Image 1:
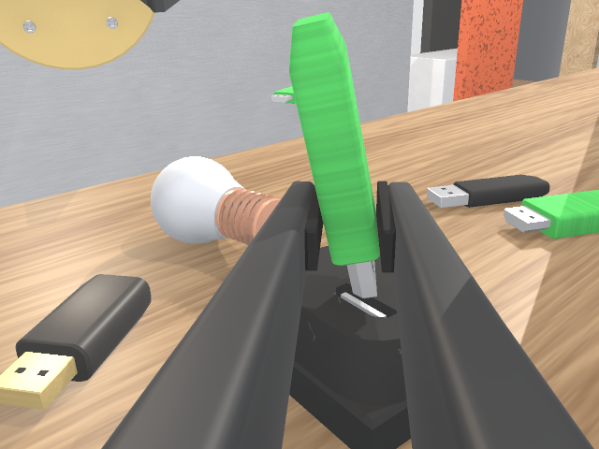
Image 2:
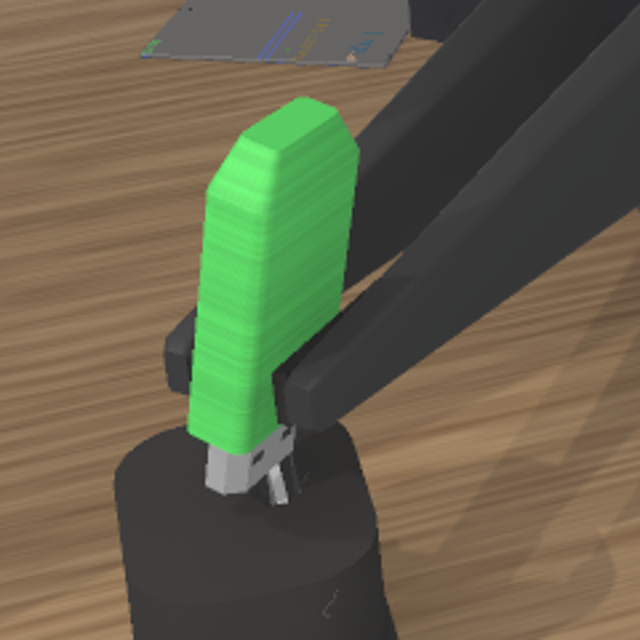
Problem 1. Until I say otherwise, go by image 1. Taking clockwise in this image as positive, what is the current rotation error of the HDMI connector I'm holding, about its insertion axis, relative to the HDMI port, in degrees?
+43°
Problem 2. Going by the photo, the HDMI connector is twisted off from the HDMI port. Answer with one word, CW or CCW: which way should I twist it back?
CCW
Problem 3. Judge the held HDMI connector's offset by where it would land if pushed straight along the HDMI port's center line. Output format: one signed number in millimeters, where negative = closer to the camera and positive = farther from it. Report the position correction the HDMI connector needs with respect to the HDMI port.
-3.4
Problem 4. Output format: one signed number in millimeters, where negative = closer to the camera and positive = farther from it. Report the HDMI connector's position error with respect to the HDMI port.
3.4
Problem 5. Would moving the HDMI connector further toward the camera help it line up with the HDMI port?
Yes
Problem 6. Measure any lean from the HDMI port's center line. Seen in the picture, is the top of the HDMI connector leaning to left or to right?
left
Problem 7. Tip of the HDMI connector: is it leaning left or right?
Right.
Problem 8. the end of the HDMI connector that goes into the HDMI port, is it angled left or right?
right
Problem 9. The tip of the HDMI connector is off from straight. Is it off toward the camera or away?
away
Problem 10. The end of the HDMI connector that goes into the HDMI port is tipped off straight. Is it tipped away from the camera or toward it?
away
